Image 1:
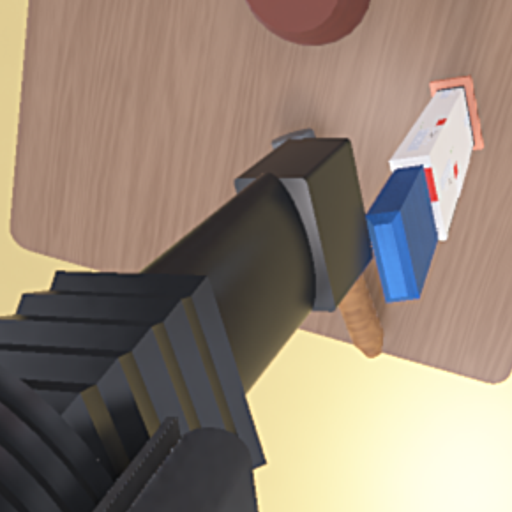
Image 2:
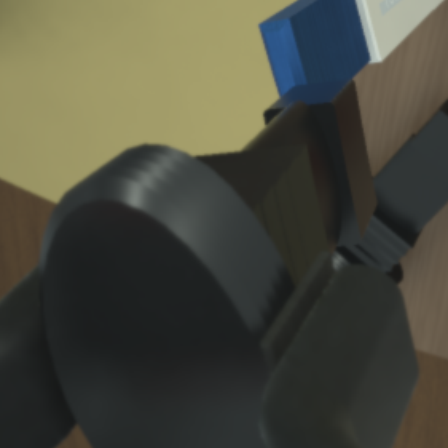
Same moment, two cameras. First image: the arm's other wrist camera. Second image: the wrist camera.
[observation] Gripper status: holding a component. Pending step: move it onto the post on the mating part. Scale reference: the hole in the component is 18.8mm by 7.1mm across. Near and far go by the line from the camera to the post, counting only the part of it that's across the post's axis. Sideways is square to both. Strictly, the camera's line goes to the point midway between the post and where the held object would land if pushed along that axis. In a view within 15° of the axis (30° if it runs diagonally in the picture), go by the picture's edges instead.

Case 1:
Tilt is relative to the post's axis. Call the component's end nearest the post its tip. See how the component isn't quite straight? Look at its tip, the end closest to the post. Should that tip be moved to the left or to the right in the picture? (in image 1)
Left
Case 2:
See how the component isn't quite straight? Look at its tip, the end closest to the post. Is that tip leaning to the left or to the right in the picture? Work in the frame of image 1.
Right
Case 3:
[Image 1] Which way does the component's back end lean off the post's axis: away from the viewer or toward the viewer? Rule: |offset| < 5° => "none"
away
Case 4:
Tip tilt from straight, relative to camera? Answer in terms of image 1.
11° toward the camera.
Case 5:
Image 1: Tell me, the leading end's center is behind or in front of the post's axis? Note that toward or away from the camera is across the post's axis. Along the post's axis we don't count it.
in front
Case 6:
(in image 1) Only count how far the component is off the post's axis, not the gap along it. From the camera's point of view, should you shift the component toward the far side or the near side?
The far side
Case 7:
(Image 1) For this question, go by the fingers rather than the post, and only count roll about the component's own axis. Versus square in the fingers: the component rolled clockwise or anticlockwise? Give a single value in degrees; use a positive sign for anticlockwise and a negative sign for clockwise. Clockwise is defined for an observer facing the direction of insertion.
5
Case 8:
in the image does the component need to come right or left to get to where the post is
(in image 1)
right
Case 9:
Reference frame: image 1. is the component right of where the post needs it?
no
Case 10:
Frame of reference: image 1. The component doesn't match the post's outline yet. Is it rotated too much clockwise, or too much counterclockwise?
It's rotated too much clockwise.
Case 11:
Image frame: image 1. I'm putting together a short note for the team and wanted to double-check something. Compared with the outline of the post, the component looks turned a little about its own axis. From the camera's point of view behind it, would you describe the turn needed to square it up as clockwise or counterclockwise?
Counterclockwise
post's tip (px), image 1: (391, 261)
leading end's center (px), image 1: (331, 200)
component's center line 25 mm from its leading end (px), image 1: (261, 273)
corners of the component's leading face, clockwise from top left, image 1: (285, 137), (351, 136), (375, 259), (314, 257)
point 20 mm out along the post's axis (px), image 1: (368, 311)
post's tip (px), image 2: (283, 72)
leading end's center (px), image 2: (334, 147)
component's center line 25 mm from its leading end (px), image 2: (300, 195)
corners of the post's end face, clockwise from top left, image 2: (264, 34), (279, 31), (302, 110), (287, 112)
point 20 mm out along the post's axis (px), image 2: (232, 114)
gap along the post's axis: 3 mm
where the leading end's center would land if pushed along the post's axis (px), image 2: (339, 140)
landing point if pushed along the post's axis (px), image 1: (335, 195)
